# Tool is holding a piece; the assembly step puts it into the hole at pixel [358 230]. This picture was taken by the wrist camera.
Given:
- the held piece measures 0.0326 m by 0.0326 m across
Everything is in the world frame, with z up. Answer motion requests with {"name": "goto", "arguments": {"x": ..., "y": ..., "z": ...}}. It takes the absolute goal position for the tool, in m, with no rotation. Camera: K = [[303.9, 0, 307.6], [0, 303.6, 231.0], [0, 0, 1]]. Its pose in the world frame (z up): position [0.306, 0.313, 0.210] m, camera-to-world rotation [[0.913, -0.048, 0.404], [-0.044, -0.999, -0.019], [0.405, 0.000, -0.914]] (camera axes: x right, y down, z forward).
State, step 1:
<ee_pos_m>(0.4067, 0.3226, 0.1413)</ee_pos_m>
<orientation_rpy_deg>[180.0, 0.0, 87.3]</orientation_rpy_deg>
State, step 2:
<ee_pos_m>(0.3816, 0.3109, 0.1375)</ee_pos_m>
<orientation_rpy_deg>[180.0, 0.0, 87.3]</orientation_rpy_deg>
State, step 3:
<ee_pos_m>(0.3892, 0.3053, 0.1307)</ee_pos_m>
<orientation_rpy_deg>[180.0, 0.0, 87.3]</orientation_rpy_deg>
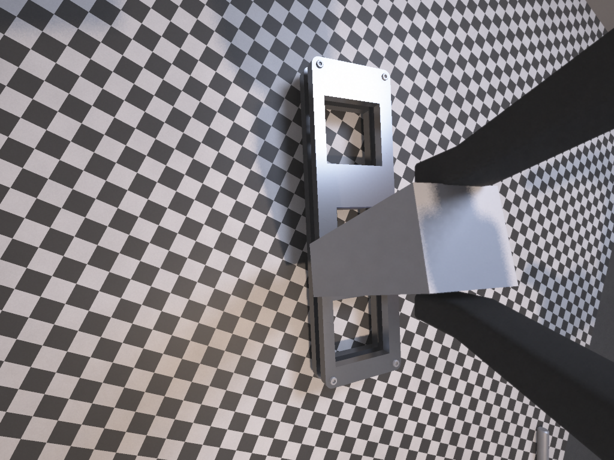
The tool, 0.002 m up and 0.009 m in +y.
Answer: {"name": "goto", "arguments": {"x": 0.3892, "y": 0.3143, "z": 0.1327}}
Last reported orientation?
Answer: [180.0, 0.0, 87.3]
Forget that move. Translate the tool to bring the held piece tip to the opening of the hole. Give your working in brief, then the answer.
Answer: Now at (0.3892, 0.3053, 0.1307)
Move by (0.0282, 0.0227, -0.0159)
x: 0.3892 + 0.0282 = 0.4174
y: 0.3053 + 0.0227 = 0.3280
z: 0.1307 - 0.0159 = 0.1148
=> {"name": "goto", "arguments": {"x": 0.4174, "y": 0.3280, "z": 0.1148}}
